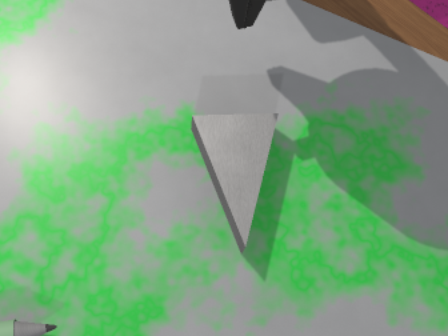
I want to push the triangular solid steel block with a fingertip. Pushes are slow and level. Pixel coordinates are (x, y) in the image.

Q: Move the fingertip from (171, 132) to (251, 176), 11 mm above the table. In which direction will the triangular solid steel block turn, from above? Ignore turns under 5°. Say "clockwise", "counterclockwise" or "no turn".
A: no turn
